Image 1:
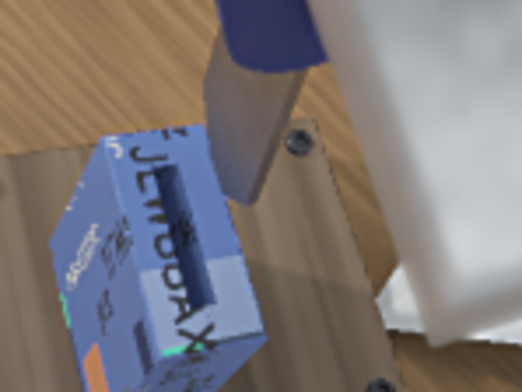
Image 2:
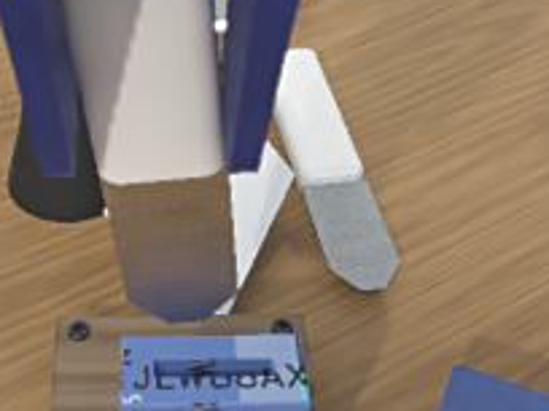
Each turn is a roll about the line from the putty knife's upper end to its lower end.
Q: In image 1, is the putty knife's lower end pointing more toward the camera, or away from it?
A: away
